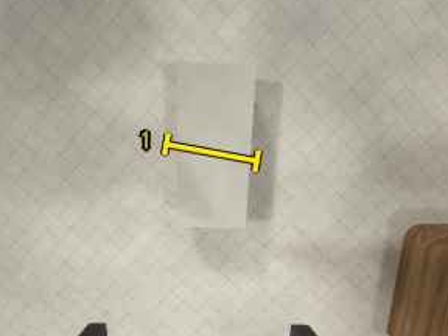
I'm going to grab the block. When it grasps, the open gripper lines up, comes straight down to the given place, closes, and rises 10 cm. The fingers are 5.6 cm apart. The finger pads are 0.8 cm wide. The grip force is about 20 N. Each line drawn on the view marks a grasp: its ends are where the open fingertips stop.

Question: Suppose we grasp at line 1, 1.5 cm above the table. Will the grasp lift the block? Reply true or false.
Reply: true
